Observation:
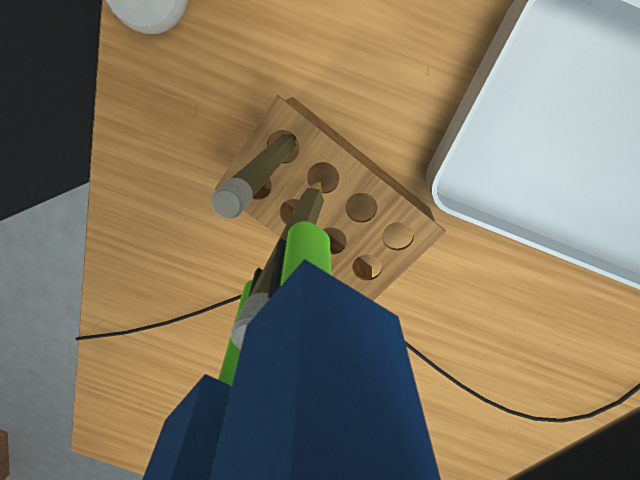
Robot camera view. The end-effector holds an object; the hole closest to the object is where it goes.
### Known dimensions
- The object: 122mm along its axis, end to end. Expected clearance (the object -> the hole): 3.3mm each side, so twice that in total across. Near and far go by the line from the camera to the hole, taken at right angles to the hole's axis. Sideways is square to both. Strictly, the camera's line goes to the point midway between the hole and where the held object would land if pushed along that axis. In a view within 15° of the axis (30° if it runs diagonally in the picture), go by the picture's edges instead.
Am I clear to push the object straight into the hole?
Yes. It's lined up and straight, so push it straight in.
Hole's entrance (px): (323, 178)
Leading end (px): (319, 181)
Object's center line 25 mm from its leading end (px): (312, 197)
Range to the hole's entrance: 20.7 cm
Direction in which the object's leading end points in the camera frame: [0.12, -0.43, 0.90]
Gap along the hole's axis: 9.2 mm
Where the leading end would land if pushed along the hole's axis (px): (321, 176)
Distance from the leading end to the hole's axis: 1.1 mm
